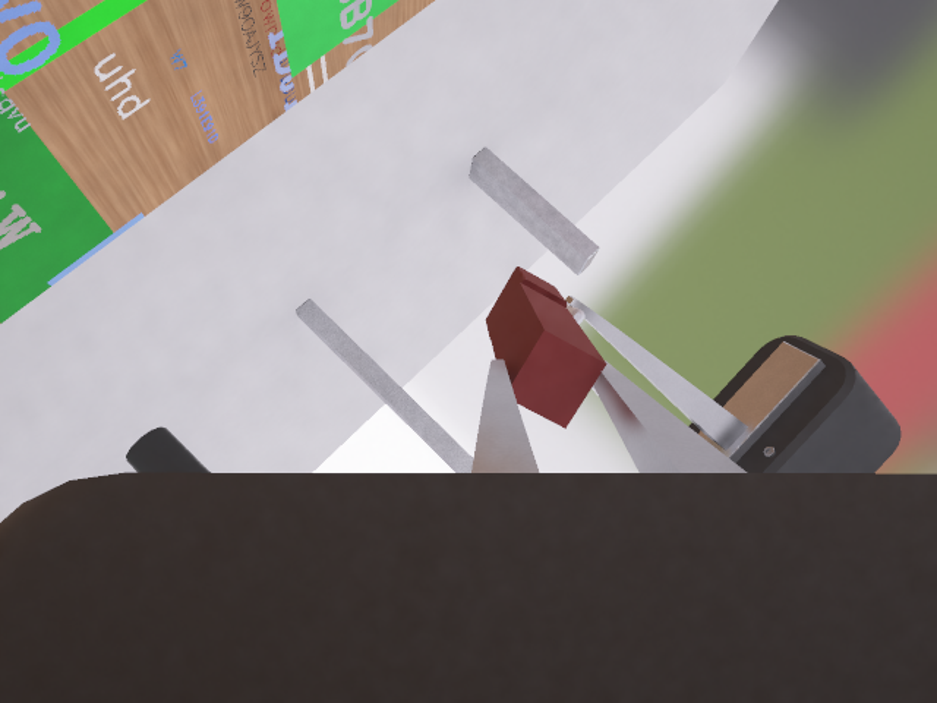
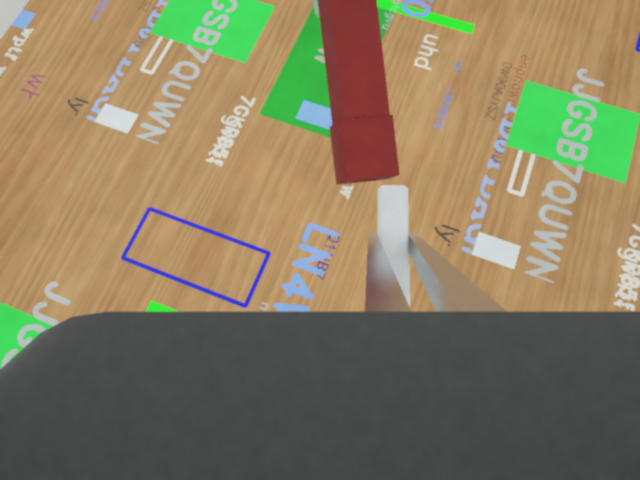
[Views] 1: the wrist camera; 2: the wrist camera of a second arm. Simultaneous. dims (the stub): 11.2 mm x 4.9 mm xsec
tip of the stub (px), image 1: [572, 322]
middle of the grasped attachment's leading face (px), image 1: [520, 304]
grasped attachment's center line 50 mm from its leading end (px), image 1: [538, 344]
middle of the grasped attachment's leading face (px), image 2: [367, 180]
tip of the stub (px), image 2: [392, 186]
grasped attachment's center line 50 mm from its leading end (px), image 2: [352, 56]
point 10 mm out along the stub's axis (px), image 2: [392, 159]
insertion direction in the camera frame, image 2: [0.00, 1.00, -0.09]
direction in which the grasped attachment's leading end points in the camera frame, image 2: [0.12, 0.99, 0.03]
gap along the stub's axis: 6.3 mm
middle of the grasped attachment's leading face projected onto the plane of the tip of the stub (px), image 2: [367, 195]
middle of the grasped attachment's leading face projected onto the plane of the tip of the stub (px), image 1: [519, 303]
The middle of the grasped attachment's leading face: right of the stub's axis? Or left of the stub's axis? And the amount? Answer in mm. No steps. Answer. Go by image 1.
left, 19.1 mm
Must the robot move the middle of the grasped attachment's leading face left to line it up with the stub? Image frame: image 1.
no
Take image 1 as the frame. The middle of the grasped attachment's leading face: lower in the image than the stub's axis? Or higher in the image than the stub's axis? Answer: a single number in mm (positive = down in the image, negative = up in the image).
-6.9
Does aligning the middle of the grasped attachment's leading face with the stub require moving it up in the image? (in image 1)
no
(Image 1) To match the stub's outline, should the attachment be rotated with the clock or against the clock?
with
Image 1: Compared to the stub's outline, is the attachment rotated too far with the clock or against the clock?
against
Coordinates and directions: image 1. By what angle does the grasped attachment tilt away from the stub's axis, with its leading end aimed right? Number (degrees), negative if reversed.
-0.9
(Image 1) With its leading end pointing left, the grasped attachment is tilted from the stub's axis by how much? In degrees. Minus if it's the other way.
0.9
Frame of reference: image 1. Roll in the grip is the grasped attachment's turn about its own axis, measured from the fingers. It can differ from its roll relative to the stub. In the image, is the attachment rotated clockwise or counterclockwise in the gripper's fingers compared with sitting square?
clockwise
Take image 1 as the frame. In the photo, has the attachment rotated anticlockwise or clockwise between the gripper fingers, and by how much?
It has rotated 28.3° clockwise between the fingers.
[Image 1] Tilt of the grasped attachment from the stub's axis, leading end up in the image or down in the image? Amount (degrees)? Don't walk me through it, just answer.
up, 9.9 degrees
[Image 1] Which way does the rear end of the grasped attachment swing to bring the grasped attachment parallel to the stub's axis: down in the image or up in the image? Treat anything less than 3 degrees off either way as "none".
up
